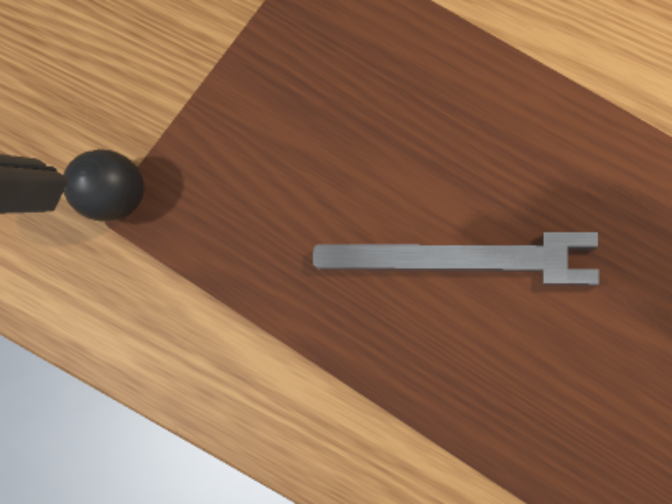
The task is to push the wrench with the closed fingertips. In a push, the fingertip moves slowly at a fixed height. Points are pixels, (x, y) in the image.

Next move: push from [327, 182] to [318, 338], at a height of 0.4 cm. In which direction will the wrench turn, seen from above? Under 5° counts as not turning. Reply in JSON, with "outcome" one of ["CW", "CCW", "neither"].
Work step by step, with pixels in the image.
In the image, it goes mostly down.
The center of mass is at [468, 258].
The push's line passes left of the center of mass.
Pushing down, left of the center of mass, turns it counterclockwise.
Answer: {"outcome": "CCW"}
